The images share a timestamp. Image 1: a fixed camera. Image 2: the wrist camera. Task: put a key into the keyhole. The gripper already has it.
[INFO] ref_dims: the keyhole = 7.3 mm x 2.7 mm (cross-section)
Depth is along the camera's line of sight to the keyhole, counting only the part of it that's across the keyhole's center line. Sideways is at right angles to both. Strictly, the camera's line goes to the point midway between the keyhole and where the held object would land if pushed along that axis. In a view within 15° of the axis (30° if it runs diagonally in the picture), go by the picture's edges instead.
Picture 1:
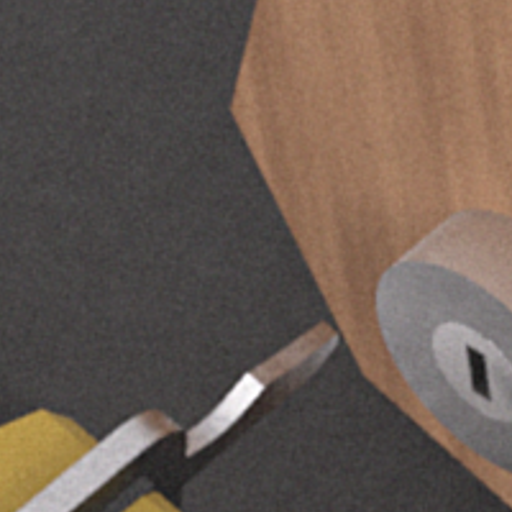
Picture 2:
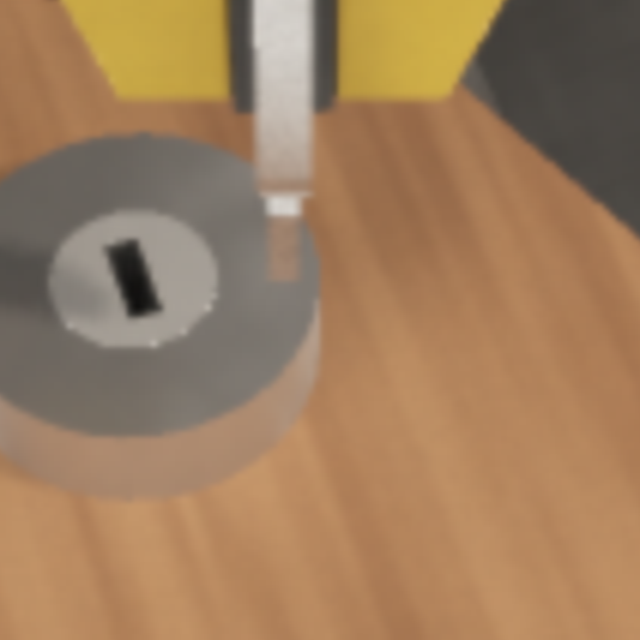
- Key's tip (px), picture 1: (329, 332)
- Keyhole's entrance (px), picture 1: (478, 372)
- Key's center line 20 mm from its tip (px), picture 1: (185, 455)
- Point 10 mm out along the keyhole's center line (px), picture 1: (413, 431)
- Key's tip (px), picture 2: (284, 268)
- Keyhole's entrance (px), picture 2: (133, 278)
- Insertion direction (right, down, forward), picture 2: [0.00, 0.58, 0.82]
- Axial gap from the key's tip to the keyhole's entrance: 10.9 mm
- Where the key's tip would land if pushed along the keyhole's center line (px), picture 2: (285, 351)
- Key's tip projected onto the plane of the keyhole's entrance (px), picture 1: (403, 270)
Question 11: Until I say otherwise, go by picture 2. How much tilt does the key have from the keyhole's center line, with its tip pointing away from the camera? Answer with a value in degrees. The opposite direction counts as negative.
0
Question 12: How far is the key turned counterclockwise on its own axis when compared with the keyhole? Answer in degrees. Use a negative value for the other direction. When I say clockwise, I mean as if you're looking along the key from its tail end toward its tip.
-18
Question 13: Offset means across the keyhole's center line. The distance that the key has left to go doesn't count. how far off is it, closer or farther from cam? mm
closer, 7.3 mm
